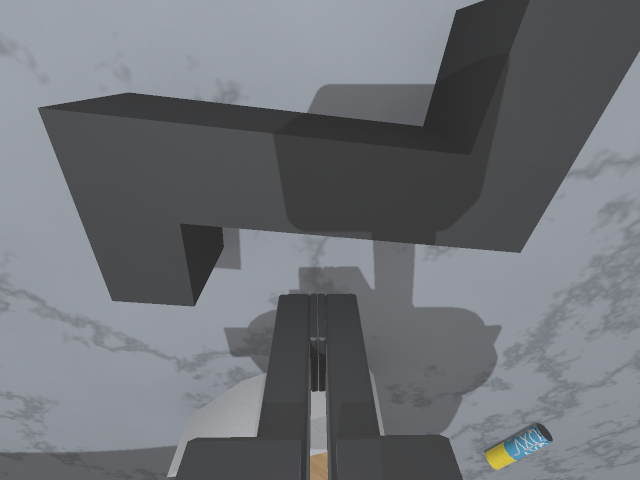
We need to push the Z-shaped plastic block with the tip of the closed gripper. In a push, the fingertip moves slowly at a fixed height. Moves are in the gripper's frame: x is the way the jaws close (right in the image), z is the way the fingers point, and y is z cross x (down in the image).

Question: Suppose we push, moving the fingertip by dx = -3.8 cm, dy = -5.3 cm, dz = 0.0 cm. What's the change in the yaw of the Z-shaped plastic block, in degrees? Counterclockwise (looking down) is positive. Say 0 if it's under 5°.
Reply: -26

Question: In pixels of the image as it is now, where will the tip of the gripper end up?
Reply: (145, 156)

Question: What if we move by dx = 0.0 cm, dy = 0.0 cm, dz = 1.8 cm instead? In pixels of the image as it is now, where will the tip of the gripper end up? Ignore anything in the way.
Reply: (317, 282)
